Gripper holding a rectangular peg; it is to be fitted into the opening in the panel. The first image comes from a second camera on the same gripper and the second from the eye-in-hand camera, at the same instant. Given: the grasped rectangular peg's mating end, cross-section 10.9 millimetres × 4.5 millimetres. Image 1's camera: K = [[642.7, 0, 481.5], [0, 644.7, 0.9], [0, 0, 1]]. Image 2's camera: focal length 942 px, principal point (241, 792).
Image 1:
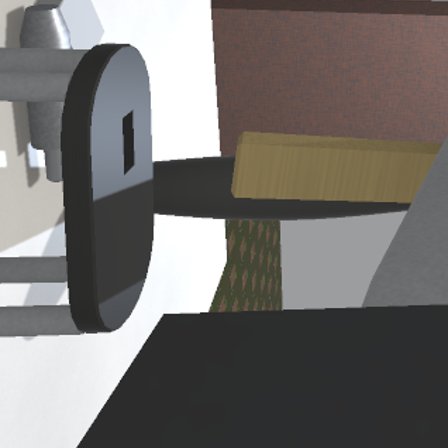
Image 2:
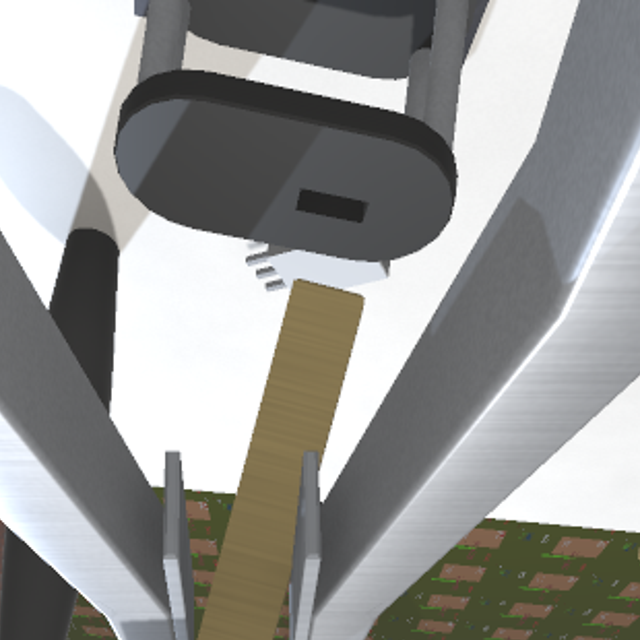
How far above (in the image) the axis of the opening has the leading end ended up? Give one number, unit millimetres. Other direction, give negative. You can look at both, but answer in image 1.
-4
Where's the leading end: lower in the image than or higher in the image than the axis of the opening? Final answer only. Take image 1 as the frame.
Lower
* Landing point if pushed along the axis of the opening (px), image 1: (104, 164)
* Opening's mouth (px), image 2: (332, 206)
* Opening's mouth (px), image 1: (128, 142)
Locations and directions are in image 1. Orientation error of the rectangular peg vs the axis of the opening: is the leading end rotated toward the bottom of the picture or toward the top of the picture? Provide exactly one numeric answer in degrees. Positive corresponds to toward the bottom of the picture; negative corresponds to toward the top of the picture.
-3
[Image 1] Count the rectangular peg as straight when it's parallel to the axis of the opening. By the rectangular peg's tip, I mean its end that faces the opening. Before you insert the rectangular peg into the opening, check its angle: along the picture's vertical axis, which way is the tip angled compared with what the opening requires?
Up
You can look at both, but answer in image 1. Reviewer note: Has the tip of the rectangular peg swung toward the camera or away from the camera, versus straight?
The tip has swung 12° toward the camera.
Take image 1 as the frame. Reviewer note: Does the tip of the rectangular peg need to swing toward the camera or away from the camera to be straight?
The tip needs to swing 12° away from the camera.
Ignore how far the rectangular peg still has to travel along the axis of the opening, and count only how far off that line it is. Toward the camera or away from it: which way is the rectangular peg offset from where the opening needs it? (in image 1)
Toward
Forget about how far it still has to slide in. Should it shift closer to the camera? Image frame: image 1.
No
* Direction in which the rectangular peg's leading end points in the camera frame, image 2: [0.26, -0.96, -0.04]
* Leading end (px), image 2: (329, 291)
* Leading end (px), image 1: (234, 164)
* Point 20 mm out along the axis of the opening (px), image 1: (237, 142)
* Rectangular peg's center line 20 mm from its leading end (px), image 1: (346, 169)
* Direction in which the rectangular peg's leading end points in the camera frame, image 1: [-0.94, -0.13, -0.31]
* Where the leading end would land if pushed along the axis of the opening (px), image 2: (346, 157)
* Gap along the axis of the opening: 22 mm
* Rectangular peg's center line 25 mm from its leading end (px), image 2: (285, 455)
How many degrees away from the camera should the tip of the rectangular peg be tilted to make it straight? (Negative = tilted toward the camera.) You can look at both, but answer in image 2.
9°
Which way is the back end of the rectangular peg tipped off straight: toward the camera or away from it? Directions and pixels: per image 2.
The back end is tipped away from the camera.
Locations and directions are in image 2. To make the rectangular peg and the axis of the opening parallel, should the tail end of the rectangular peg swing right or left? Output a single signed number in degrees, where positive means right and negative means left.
8
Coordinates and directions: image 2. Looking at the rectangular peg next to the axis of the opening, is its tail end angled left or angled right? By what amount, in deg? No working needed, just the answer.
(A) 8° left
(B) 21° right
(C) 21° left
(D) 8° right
A
